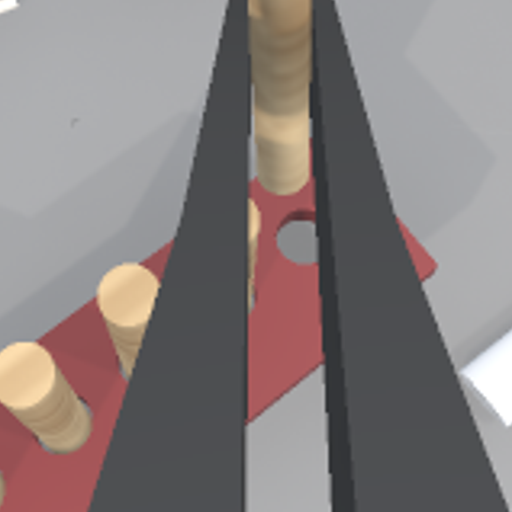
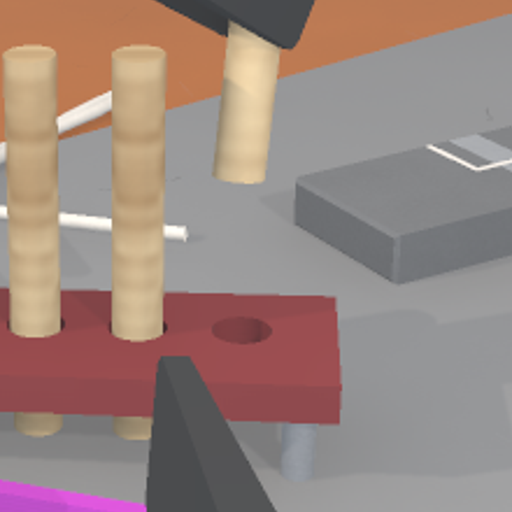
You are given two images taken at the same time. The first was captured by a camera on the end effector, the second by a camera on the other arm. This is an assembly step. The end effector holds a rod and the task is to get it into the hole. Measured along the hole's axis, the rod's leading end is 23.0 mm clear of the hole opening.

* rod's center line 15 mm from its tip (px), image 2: (249, 79)
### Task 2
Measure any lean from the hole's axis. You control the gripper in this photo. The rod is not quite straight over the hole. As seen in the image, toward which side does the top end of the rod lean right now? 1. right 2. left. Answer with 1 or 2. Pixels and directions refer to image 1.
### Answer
2
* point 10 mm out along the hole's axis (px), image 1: (307, 220)
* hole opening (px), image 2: (241, 330)
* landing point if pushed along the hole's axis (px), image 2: (234, 313)
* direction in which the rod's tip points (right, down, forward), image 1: [0.02, 0.62, 0.78]
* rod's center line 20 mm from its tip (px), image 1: (281, 99)
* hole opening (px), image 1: (303, 236)
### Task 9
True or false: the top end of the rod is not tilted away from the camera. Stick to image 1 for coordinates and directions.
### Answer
False
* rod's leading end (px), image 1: (283, 171)
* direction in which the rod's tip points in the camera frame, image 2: [-0.05, 0.95, 0.30]
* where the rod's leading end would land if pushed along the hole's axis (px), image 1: (276, 214)
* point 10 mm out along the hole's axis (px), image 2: (243, 271)
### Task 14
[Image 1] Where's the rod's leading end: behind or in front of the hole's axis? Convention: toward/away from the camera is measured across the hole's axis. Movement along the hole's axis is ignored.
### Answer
behind
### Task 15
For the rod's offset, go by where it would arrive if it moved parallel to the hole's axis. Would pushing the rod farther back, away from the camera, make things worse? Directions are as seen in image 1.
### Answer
Yes
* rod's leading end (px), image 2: (238, 177)
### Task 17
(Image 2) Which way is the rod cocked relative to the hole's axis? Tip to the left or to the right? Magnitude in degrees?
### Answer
left, 5 degrees
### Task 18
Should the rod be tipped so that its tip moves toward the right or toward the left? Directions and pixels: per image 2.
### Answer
Its tip should move toward the right.
